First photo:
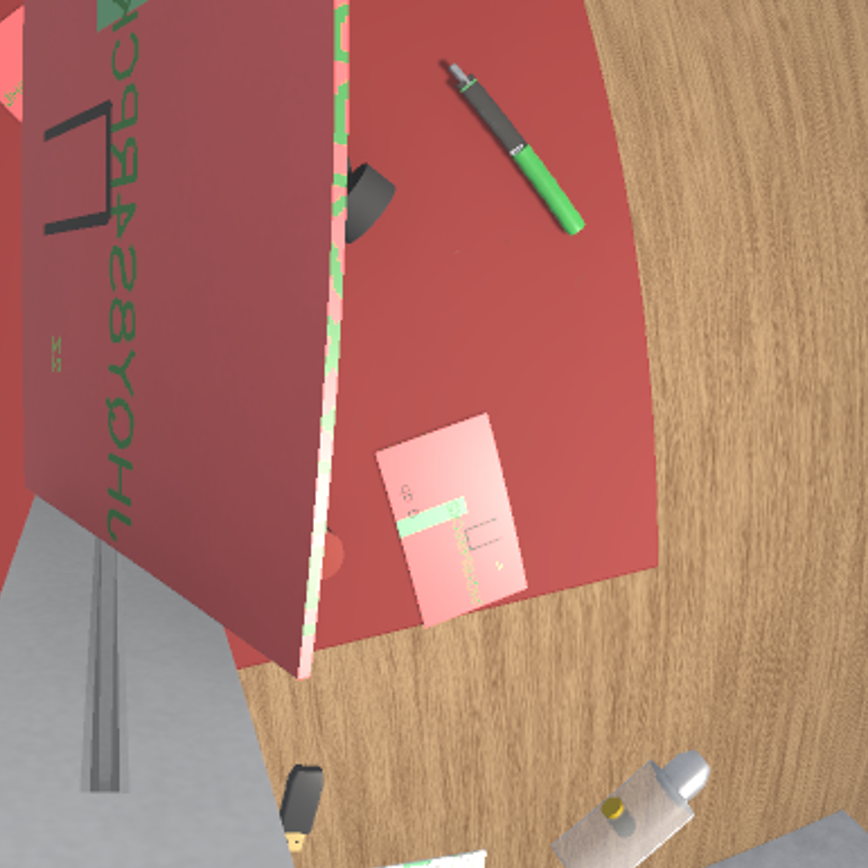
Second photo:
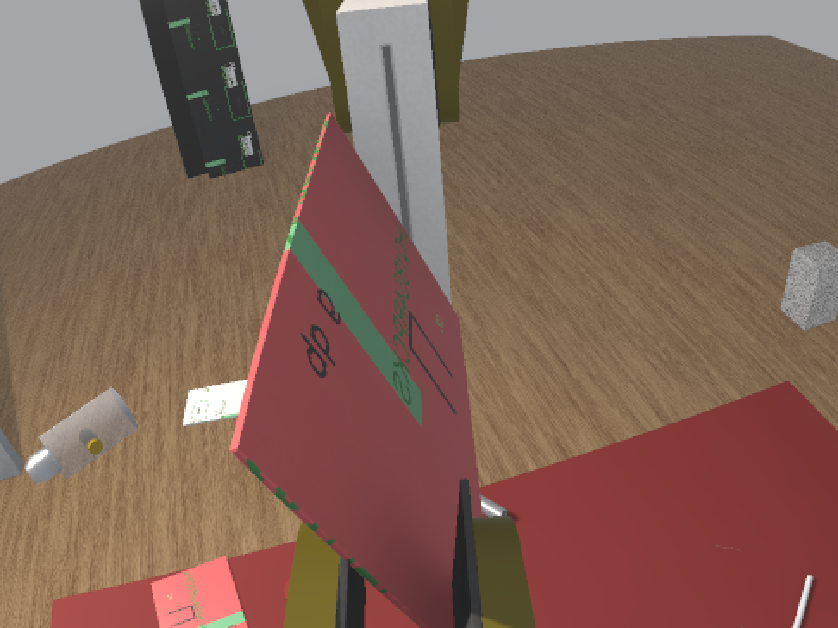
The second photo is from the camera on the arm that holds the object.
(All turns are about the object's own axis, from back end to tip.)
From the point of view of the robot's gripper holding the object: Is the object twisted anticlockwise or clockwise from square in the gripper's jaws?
Anticlockwise

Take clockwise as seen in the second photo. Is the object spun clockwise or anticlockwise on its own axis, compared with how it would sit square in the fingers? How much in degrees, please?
Anticlockwise, 28°

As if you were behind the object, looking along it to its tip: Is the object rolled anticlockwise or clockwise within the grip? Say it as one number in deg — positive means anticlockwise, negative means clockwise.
28
